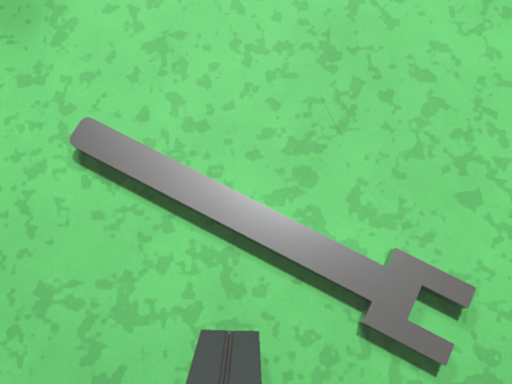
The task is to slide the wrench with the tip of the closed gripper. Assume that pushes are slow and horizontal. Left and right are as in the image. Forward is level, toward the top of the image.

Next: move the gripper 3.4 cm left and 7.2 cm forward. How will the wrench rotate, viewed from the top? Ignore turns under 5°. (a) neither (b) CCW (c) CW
c

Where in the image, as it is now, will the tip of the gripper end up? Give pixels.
[145, 147]

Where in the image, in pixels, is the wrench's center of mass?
[274, 232]
